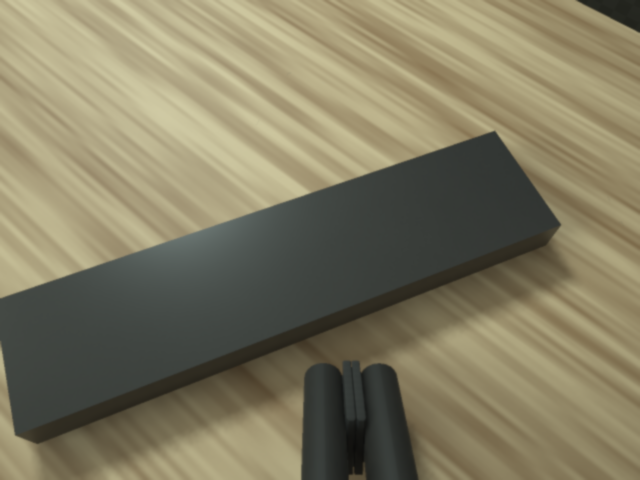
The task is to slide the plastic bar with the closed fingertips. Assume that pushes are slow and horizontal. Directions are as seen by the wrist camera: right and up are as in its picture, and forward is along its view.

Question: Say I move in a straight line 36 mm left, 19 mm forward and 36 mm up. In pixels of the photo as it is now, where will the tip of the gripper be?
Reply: (230, 252)

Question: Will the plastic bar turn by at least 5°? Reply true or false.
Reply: true

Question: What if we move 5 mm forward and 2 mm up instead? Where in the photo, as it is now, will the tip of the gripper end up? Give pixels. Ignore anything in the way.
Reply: (349, 376)

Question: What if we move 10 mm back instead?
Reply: (352, 395)
